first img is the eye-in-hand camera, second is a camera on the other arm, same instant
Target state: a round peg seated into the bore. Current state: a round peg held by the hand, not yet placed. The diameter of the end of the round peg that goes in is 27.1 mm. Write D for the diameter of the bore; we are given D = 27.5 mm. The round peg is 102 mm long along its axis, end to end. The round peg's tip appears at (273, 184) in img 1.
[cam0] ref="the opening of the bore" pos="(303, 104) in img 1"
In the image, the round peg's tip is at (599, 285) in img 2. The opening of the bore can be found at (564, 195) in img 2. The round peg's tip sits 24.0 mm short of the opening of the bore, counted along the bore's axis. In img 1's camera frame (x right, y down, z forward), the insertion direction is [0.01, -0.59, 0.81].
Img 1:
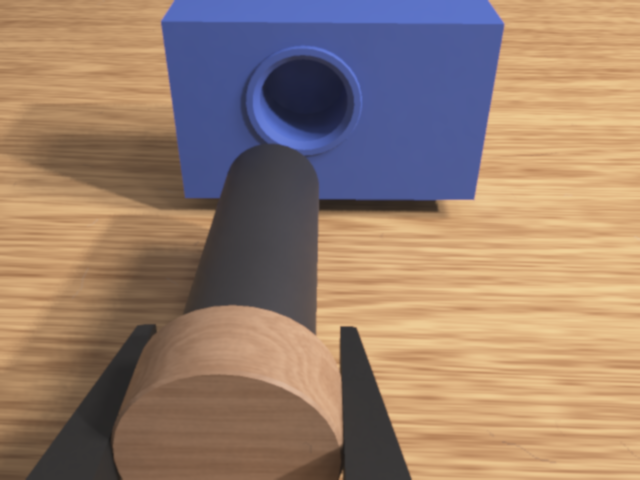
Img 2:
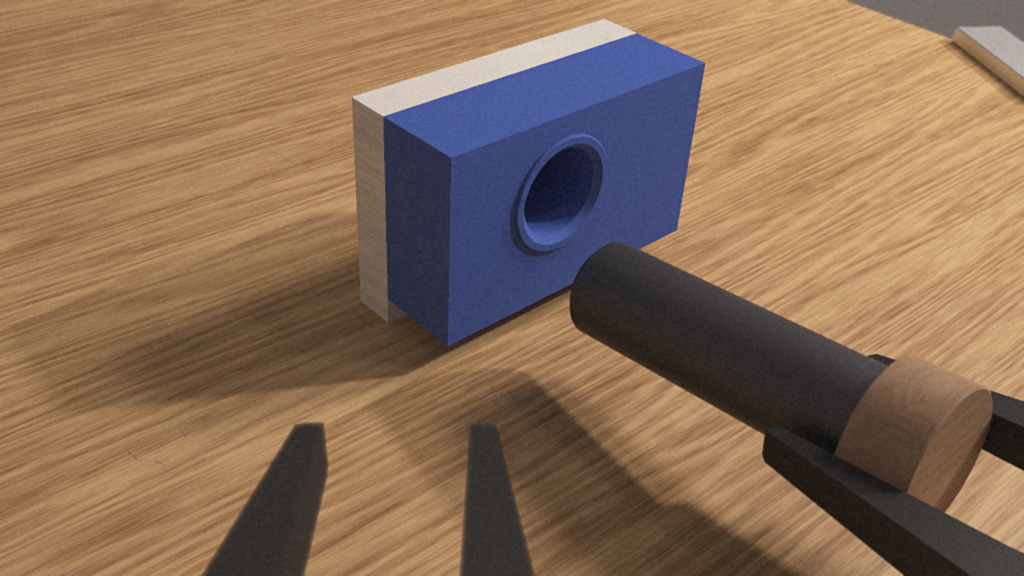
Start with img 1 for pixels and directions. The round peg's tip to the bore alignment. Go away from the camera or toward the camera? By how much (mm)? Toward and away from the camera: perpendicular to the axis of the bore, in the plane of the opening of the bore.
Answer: Toward, 15 mm
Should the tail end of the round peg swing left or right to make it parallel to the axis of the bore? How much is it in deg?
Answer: Right, 1°
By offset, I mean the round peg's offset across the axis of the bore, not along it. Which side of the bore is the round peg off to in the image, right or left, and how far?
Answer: Left, 7 mm
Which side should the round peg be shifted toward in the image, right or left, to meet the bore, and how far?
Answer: Right, 7 mm
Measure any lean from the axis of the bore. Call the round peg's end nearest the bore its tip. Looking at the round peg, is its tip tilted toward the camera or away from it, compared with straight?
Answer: away
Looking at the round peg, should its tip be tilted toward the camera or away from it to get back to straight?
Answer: toward
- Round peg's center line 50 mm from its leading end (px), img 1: (257, 278)
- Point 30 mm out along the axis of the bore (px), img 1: (300, 150)
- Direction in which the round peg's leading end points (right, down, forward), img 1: [0.01, -0.50, 0.86]
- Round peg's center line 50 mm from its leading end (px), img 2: (748, 362)
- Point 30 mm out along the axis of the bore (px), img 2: (642, 241)
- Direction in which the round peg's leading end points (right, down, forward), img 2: [-0.67, -0.37, 0.64]
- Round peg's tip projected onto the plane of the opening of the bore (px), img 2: (539, 247)
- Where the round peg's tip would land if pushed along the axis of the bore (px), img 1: (278, 145)
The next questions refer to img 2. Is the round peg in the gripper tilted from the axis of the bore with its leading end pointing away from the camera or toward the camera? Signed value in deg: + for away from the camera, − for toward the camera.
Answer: 4
